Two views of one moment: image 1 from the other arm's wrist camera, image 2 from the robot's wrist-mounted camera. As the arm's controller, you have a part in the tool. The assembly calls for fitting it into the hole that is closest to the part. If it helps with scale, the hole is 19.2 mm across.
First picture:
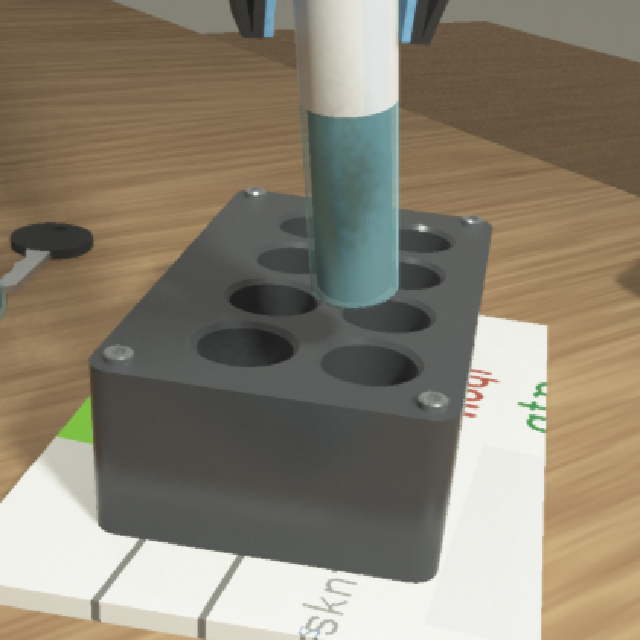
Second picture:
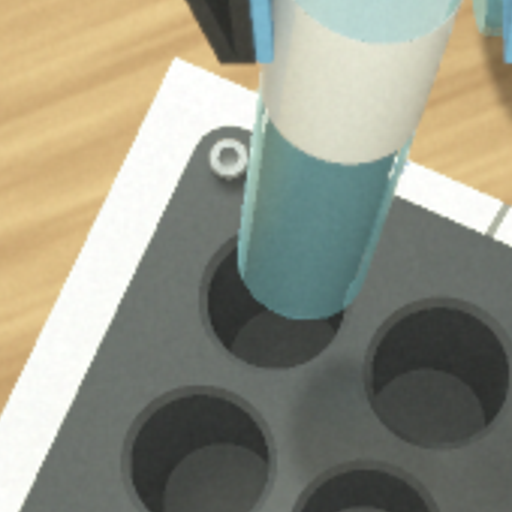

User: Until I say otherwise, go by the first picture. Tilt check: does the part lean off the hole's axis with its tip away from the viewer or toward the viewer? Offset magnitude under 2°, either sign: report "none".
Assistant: away

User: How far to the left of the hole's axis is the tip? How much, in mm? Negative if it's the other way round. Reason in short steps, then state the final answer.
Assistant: Tip at (354, 288), hole at (369, 360)
Gap along the axis ≈ 15.2 mm
Pushed straight in, it lands at (348, 361)
Its miss has a component of 20.8 px to the left
Scale that way ≈ 5.11 px/mm
Offset = 20.8 / 5.11 = 4.1 mm
Answer: 4.1

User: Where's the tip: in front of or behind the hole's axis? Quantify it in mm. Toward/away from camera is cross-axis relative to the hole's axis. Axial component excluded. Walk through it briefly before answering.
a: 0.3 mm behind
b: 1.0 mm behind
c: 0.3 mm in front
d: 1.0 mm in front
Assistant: The first picture: tip at (354, 288), hole at (369, 360)
The second picture: tip at (302, 262), hole at (275, 299)
Let g be the gap along the axis, d the offset away from the first picture's camera, and s the offset to the right in the first picture
s ≈ -4.1 mm
In the first picture it looks 13.2 mm out along the axis: 0.9 g + 0.43 d = 13.2
In the second picture it looks 3.9 mm out along the axis: 0.32 g - 0.84 d + 0.44 s = 3.9
Solving: g = 15.2 mm, d = -1.0 mm
Answer: d

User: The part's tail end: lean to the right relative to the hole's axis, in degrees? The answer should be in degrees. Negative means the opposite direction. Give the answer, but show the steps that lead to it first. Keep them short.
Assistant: Tip at (354, 288)
30 mm back along its center line: (349, 136)
If it were straight, that would be at (368, 127)
The difference has a component of 17.3 px to the left
At about 5.81 px/mm, that's 17.3 / 5.81 = 3.0 mm
Its tail end leans asin(3.0 / 30) = 6° that way, so its tip points to the right
Answer: -6
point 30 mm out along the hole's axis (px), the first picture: (383, 212)
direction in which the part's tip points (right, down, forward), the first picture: [0.02, 0.77, 0.64]
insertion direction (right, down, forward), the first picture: [-0.08, 0.86, 0.51]
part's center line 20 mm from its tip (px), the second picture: (321, 178)
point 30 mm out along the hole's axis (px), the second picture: (261, 214)
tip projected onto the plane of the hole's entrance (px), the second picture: (306, 301)
